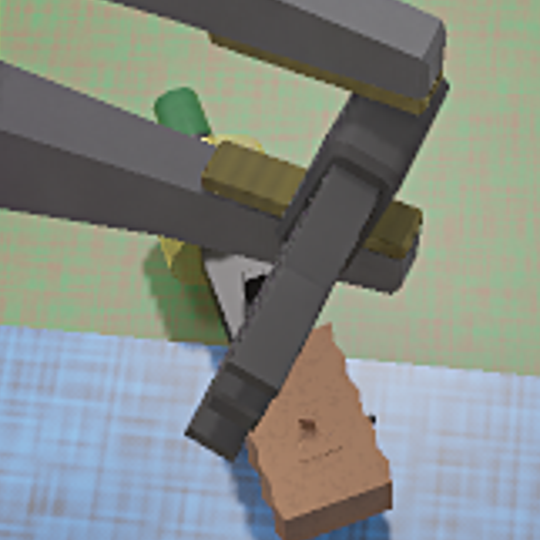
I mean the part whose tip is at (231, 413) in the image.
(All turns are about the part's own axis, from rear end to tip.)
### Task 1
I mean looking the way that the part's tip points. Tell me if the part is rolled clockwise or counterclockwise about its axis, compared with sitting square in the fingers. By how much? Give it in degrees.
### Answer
Counterclockwise, 17 degrees
